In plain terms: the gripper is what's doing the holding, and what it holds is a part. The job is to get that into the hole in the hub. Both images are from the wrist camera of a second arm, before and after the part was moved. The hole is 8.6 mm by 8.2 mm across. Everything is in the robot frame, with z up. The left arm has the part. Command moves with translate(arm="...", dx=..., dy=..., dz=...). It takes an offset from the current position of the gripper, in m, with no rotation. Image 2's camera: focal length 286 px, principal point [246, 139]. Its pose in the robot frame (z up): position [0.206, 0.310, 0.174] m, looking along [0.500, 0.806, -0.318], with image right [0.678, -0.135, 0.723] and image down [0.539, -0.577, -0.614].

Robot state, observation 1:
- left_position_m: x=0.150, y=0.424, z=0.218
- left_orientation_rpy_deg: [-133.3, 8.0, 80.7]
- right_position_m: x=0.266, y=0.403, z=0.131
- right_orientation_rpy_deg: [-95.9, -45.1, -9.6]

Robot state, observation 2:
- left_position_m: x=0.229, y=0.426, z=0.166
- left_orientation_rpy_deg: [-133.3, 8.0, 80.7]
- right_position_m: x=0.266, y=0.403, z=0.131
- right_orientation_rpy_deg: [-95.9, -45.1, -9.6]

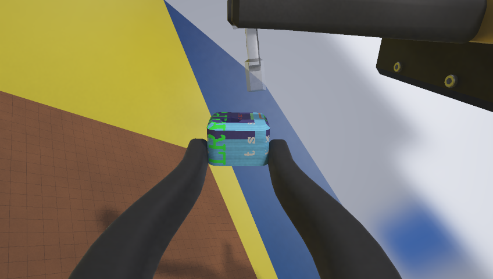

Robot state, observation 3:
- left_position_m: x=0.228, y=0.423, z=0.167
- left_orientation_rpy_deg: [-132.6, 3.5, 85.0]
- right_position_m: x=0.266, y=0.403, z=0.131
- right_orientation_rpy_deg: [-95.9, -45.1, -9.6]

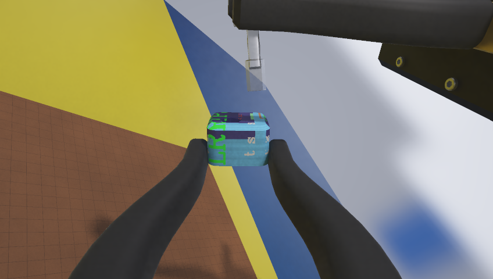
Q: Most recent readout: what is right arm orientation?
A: [-95.9, -45.1, -9.6]
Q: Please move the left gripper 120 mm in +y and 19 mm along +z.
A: translate(arm="left", dx=0.000, dy=0.120, dz=0.019)
